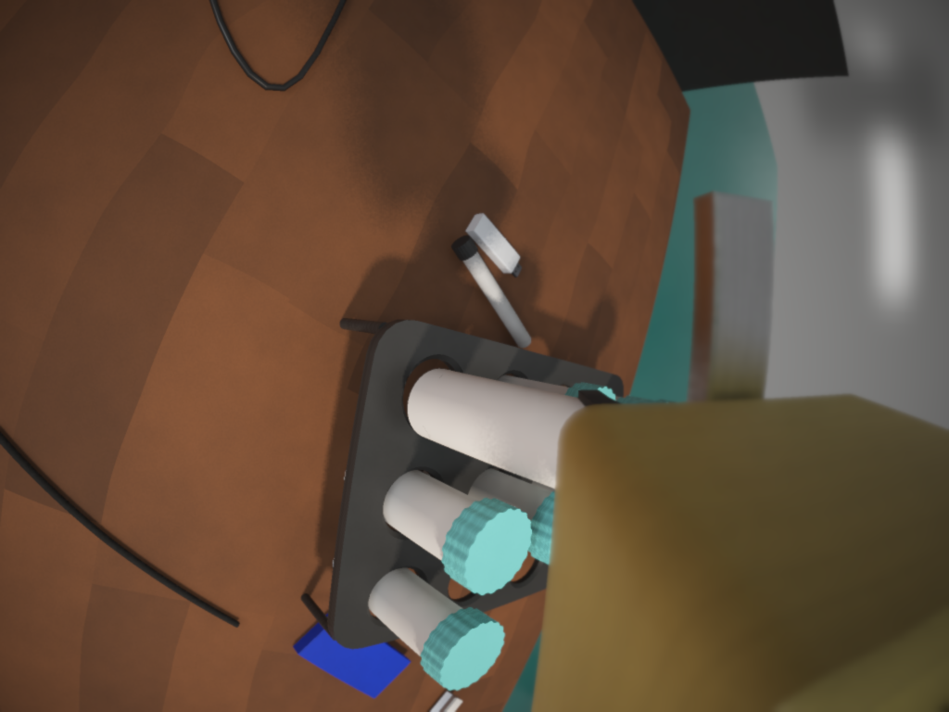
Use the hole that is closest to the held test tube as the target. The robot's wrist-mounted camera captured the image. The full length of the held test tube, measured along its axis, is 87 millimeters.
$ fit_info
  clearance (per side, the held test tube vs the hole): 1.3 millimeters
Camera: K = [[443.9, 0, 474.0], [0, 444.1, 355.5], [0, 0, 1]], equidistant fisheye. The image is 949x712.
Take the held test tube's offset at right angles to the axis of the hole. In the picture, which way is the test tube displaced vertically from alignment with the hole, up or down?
Down

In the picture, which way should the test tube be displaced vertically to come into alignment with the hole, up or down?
Up

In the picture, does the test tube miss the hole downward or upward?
It misses downward in the picture.

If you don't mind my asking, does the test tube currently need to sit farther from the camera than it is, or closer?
farther

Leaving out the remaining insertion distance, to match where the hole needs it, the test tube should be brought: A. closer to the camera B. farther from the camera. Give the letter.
B

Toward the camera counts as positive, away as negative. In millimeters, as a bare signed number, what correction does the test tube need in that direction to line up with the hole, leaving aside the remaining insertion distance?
-7
